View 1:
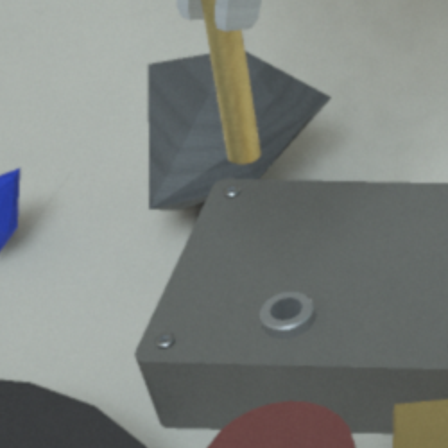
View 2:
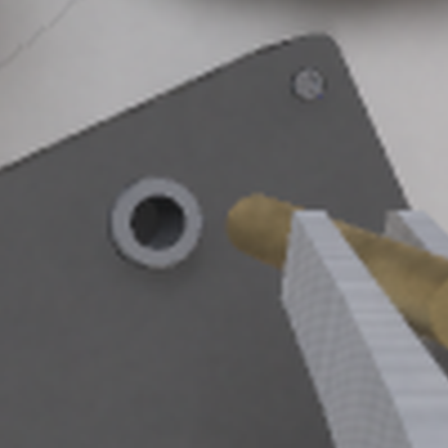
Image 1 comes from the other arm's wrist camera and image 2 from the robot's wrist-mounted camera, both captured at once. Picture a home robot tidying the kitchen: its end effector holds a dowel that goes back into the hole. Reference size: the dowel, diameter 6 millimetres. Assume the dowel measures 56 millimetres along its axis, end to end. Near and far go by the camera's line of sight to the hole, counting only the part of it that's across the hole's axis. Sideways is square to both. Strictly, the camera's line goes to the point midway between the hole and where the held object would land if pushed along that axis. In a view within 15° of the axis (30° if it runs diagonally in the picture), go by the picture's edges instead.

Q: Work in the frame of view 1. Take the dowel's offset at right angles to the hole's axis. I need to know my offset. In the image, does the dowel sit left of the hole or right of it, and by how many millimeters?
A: Left of it, 0.7 mm

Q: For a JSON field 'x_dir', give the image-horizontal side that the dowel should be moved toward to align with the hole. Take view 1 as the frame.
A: right

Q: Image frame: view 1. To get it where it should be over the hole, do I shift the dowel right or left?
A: right

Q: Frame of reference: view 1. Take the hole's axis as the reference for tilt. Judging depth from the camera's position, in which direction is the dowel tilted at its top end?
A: Away from the camera's position

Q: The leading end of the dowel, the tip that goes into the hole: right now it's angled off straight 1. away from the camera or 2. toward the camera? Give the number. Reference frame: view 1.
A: 2

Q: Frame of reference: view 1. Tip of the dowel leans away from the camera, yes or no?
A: No

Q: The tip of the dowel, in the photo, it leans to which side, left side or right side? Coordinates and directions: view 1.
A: left

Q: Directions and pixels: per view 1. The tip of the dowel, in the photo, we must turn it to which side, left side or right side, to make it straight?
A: right
